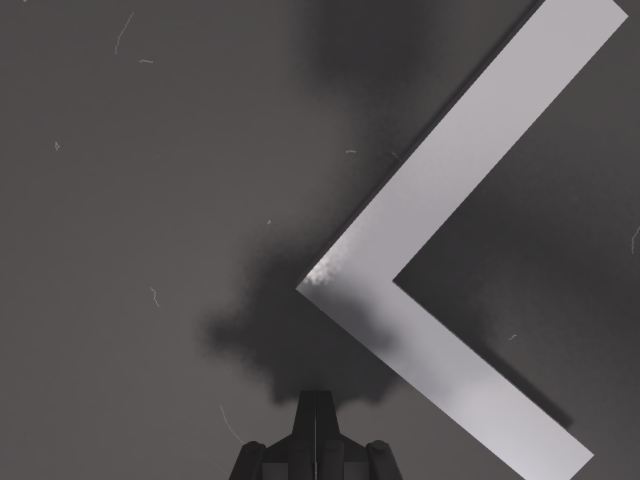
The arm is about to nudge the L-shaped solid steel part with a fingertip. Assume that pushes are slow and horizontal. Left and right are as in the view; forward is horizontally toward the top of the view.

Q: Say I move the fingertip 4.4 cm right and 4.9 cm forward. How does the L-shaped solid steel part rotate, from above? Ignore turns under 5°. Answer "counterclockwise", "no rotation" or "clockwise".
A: no rotation

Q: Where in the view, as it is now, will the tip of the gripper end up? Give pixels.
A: (421, 298)
